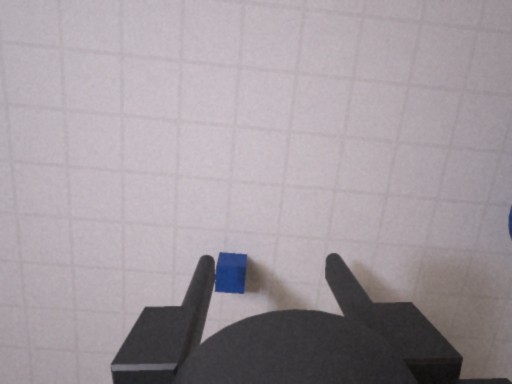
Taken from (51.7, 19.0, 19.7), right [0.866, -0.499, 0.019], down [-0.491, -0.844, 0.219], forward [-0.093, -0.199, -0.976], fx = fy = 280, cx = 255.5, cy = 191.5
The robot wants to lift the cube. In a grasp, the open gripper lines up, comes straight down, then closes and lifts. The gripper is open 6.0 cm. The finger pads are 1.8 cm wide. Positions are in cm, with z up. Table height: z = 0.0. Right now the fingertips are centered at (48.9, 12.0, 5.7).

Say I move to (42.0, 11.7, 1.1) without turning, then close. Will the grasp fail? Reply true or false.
true

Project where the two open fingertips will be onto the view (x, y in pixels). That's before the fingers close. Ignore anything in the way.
(145, 286) and (227, 285)

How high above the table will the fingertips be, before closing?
1.1 cm

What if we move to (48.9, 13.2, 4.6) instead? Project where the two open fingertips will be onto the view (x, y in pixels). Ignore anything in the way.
(207, 243) and (310, 242)

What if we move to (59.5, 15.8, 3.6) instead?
(347, 108) and (454, 108)

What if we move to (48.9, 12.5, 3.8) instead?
(215, 248) and (313, 246)
